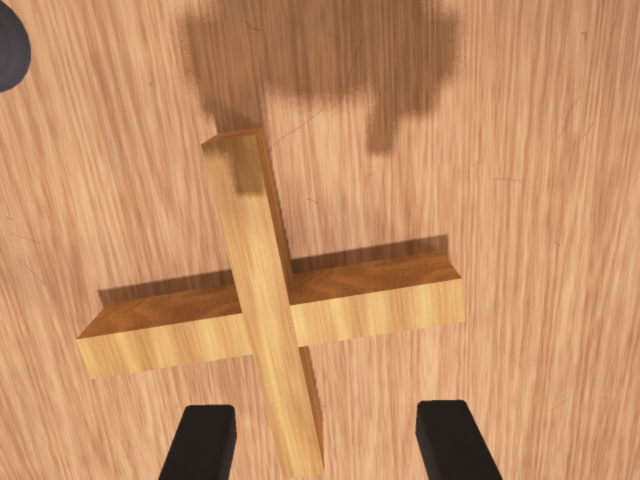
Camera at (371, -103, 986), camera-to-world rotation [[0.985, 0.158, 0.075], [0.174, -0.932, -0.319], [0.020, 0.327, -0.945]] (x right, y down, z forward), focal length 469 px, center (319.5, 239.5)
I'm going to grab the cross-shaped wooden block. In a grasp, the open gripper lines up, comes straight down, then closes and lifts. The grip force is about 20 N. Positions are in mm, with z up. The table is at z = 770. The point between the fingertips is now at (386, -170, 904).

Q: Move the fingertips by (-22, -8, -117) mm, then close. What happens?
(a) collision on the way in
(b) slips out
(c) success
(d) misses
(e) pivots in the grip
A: c

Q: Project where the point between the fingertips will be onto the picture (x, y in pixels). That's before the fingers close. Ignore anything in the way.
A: (267, 247)

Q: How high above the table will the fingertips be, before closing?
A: 16 mm
